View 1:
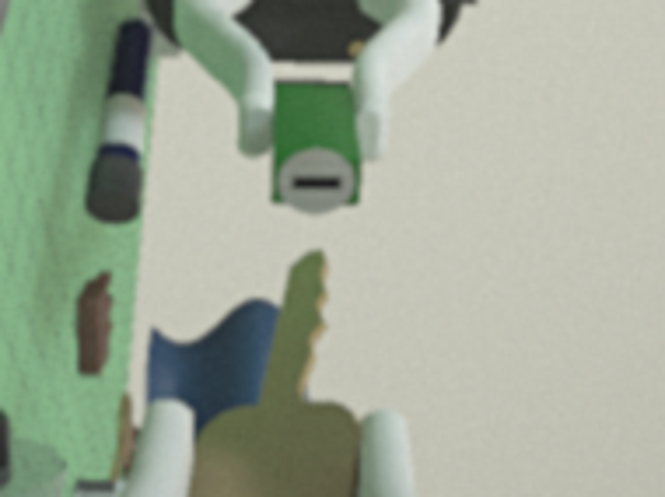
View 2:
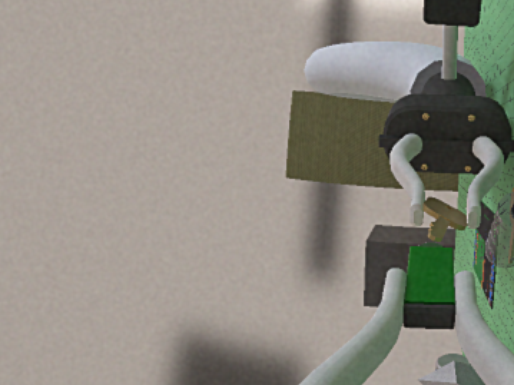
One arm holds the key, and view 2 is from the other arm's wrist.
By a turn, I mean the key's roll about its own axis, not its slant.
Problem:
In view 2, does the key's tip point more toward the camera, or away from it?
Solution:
toward
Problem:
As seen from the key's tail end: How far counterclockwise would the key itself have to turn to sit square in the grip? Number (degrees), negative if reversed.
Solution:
-26
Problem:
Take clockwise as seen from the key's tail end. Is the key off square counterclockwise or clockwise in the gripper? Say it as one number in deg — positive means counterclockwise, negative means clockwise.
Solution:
26
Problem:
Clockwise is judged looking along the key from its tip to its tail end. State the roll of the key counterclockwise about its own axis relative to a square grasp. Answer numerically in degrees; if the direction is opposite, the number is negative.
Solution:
-26
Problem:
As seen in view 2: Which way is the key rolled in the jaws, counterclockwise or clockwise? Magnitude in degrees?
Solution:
clockwise, 26°
